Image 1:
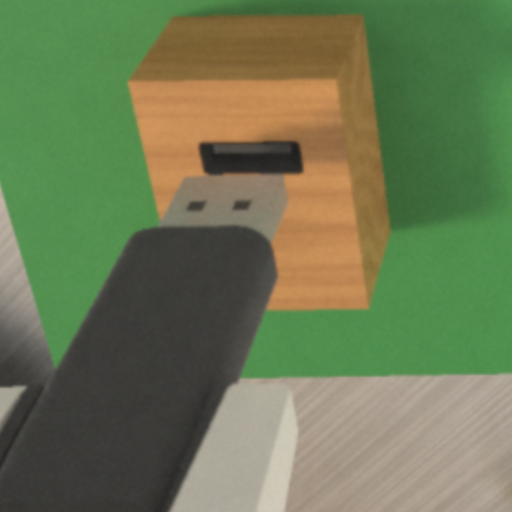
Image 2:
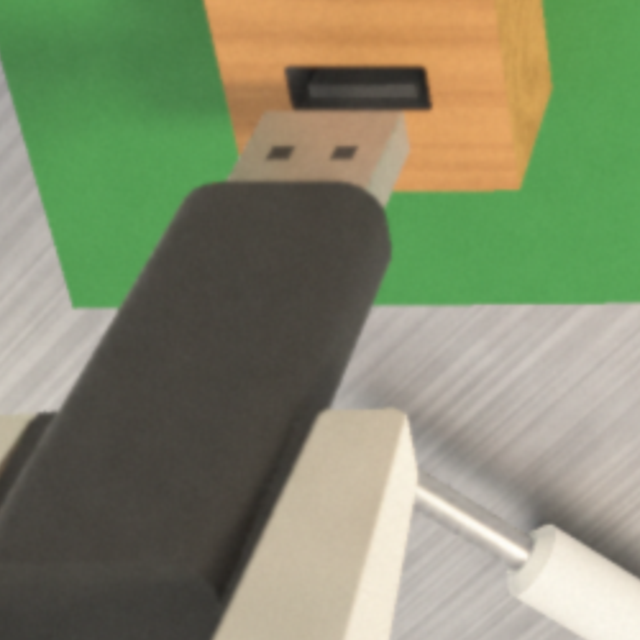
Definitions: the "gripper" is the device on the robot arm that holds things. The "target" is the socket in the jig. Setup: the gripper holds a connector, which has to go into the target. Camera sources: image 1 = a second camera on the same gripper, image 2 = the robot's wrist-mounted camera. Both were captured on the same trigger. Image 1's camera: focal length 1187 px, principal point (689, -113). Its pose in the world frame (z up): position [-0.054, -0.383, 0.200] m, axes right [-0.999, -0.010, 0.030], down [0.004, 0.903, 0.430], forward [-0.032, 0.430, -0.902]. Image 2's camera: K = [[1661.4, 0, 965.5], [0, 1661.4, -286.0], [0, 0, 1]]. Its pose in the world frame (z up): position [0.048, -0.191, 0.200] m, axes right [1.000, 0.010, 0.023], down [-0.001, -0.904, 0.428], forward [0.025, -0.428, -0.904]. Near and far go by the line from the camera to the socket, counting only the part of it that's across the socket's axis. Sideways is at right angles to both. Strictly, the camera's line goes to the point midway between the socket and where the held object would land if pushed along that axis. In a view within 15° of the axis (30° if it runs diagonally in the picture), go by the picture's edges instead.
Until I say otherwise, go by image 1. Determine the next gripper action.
It's lined up and straight, so push it straight in.
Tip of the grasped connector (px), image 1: (237, 188)
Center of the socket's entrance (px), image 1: (251, 158)
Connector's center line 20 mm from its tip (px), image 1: (179, 311)
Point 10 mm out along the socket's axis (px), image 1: (225, 211)
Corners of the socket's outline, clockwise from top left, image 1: (197, 141), (299, 140), (304, 174), (203, 175)
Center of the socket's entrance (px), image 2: (358, 88)
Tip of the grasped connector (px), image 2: (338, 130)
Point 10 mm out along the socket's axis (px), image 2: (322, 163)
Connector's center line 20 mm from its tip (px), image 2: (253, 301)
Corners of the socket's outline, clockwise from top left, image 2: (282, 65), (426, 64), (433, 111), (292, 112)
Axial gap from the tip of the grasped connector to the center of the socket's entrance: 6 mm
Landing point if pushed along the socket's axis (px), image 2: (358, 88)
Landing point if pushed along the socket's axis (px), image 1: (251, 158)
